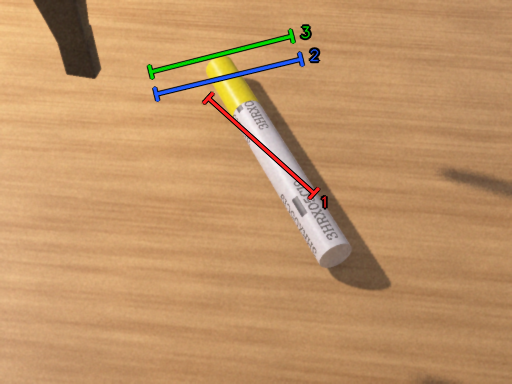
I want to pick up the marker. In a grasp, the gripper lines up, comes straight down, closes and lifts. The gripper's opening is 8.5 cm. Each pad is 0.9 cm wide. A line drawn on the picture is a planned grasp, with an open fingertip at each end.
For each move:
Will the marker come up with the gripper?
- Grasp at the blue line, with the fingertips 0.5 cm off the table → Yes.
